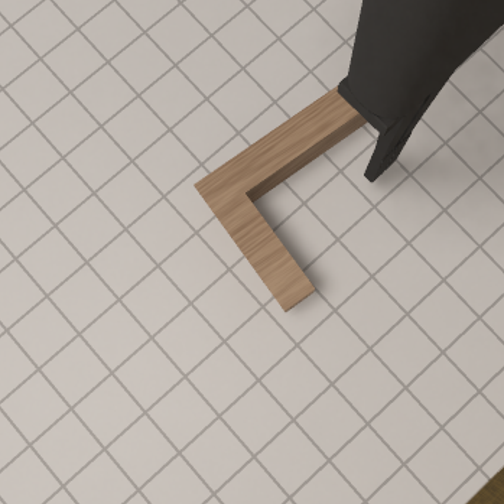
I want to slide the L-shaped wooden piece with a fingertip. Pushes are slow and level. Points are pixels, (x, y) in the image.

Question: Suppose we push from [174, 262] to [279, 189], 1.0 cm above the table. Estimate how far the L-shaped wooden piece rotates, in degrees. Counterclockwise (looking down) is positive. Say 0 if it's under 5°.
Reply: 0
